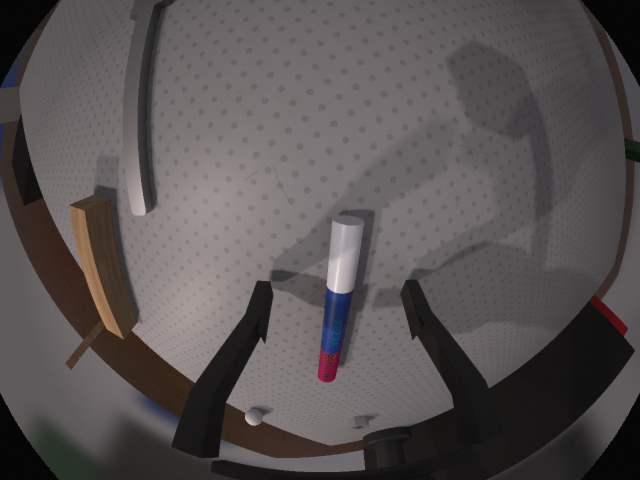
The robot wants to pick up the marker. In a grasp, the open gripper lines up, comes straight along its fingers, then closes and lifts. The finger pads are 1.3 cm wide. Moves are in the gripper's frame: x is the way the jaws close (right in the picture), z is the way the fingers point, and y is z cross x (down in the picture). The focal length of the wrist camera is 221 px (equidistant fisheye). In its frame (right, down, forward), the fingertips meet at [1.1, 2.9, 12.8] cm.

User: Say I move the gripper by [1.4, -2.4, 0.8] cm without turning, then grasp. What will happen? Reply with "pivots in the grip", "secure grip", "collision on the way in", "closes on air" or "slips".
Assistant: secure grip

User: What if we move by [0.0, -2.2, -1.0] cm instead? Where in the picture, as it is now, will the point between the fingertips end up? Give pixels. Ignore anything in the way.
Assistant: [342, 277]

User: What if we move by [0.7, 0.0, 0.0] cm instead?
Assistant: [350, 288]
